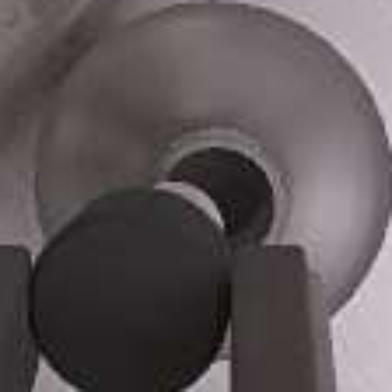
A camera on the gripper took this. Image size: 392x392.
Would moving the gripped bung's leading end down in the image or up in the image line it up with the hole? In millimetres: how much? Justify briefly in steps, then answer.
Leading end at x=173, y=230, hole at x=215, y=207
Gap along the axis ≈ 7.3 mm
Pushed straight in, it lands at x=175, y=225
Its miss has a component of 18.3 px down in the image
Scale that way ≈ 7.4 px/mm
Offset = 18.3 / 7.4 = 2.5 mm
Final answer: up, 2.5 mm

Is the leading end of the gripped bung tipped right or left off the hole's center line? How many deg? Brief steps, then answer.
Leading end at x=173, y=230
30 mm back along its center line: x=136, y=293
If it were straight, that would be at x=165, y=258
The difference has a component of 30.3 px left
At about 9.37 px/mm, that's 30.3 / 9.37 = 3.2 mm
Its back end leans asin(3.2 / 30) = 6° that way, so its leading end points right
Final answer: right, 6°

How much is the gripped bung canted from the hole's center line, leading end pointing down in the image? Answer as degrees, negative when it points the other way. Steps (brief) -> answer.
Leading end at x=173, y=230
30 mm back along its center line: x=136, y=293
If it were straight, that would be at x=165, y=258
The difference has a component of 35.2 px down in the image
At about 9.27 px/mm, that's 35.2 / 9.27 = 3.8 mm
Its back end leans asin(3.8 / 30) = 7° that way, so its leading end points up in the image
Final answer: -7

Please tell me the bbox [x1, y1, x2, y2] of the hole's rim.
[156, 147, 275, 266]

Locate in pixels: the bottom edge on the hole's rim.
x=216, y=266

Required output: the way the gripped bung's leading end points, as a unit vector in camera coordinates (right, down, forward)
[0.08, -0.29, 0.95]

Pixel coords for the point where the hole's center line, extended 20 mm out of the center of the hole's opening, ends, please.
x=216, y=220
